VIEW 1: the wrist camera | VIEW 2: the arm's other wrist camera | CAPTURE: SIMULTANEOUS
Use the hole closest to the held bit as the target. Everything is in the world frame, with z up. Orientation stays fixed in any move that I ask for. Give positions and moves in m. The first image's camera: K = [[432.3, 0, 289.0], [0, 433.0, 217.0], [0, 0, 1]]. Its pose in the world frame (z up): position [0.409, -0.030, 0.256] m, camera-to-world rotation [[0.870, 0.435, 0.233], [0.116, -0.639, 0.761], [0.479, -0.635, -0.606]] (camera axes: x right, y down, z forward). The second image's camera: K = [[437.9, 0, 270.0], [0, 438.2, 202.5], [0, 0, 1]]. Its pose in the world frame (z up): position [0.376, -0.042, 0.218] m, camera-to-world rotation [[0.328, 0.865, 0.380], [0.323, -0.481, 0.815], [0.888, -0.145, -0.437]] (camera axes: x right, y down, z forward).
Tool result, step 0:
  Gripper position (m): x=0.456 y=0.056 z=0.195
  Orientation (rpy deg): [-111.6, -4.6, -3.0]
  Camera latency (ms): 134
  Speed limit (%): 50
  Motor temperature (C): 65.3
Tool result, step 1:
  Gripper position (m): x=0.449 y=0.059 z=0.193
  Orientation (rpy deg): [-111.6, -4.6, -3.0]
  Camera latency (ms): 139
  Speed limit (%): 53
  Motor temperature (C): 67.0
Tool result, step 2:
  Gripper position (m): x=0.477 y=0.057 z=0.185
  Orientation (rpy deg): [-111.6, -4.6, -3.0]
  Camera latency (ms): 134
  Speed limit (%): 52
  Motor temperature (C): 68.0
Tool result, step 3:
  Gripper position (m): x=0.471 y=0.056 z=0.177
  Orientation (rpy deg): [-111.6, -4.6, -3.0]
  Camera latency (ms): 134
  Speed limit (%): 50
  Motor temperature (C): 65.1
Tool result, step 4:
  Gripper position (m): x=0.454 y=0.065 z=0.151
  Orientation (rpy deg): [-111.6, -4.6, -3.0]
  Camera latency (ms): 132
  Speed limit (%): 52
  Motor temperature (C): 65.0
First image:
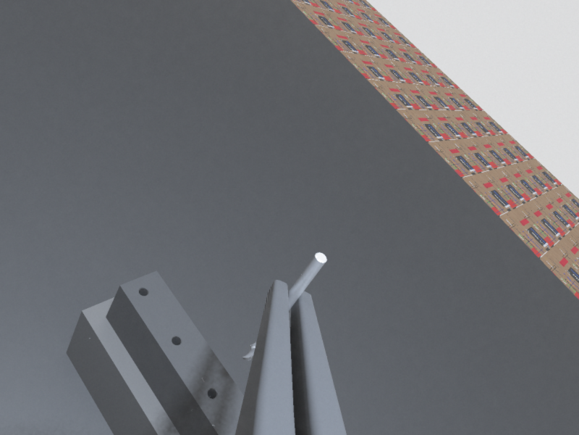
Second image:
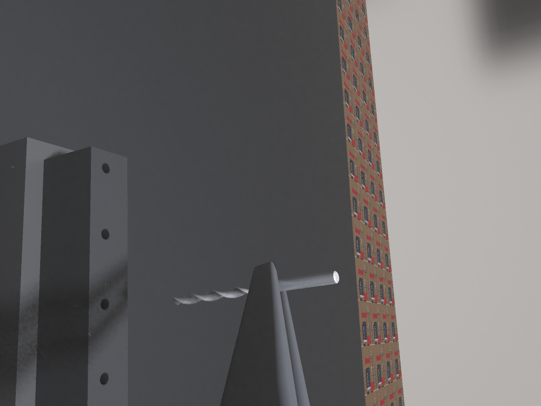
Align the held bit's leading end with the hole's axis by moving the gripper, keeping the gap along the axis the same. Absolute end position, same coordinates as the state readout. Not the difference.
x=0.454 y=0.066 z=0.151
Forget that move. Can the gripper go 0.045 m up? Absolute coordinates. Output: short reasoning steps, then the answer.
Now at x=0.454 y=0.065 z=0.151
Move by x=0.000 y=0.000 z=0.045
x: 0.454 + 0.000 = 0.454
y: 0.065 + 0.000 = 0.065
z: 0.151 + 0.045 = 0.196
Answer: x=0.454 y=0.065 z=0.196
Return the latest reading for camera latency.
132 ms
